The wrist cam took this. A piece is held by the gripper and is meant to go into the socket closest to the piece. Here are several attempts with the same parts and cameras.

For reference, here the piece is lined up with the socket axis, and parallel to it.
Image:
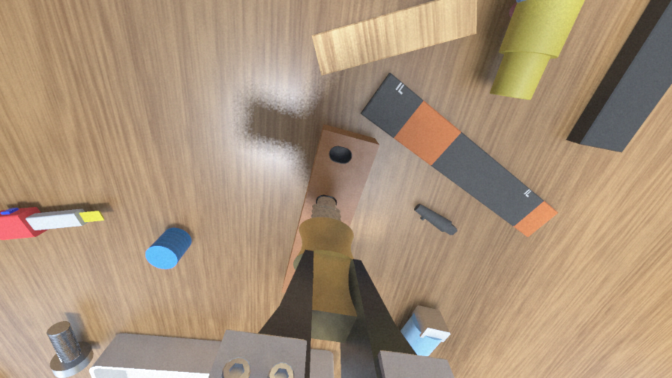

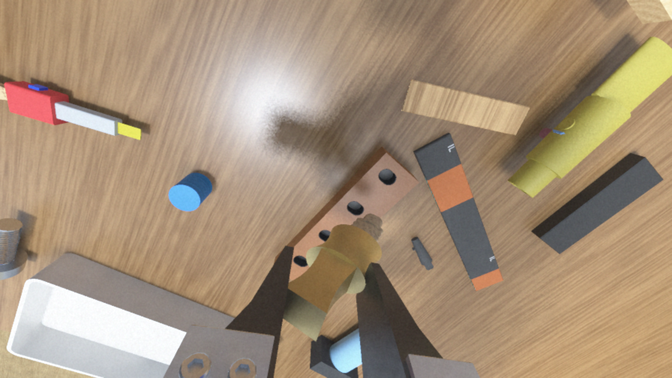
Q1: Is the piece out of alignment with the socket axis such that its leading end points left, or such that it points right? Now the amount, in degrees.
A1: 24 degrees right
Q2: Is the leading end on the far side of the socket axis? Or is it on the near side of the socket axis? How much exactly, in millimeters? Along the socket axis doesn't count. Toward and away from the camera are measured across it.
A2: 3.2 mm to the near side
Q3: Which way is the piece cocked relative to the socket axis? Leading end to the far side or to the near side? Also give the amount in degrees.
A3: 17 degrees to the far side
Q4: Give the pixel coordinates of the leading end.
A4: (373, 220)
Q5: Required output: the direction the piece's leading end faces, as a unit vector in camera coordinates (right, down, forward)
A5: [0.43, -0.28, 0.86]

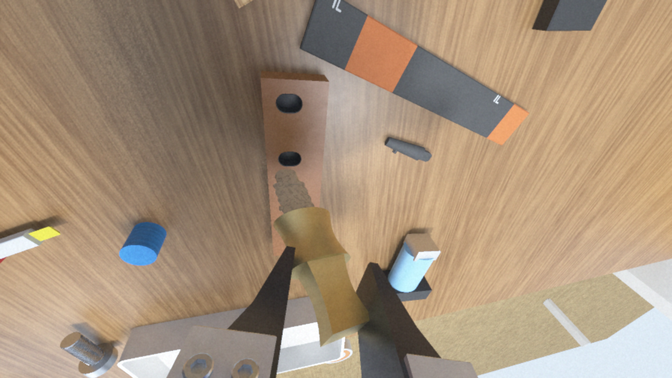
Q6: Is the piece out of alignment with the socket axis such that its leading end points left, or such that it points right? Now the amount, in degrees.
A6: 11 degrees left
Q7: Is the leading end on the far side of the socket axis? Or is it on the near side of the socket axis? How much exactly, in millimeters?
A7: 2.5 mm to the far side
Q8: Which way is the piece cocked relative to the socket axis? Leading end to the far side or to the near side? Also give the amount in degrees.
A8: 12 degrees to the near side
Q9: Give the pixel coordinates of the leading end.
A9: (285, 174)
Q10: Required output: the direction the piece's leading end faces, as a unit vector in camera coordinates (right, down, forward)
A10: [-0.38, -0.72, 0.58]
